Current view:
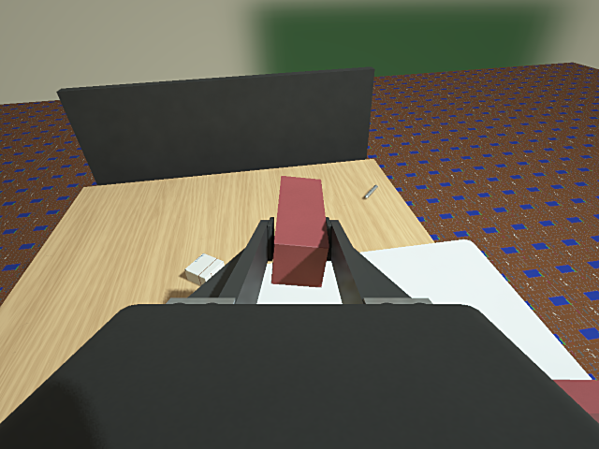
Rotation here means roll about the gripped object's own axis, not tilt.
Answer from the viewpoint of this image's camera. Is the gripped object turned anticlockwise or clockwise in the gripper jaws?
clockwise
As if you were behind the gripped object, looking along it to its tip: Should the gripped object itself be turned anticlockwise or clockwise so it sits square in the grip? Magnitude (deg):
anticlockwise, 6°
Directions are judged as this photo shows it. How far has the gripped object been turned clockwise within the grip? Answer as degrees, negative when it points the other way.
6
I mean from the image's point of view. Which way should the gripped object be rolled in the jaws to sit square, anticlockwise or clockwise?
anticlockwise
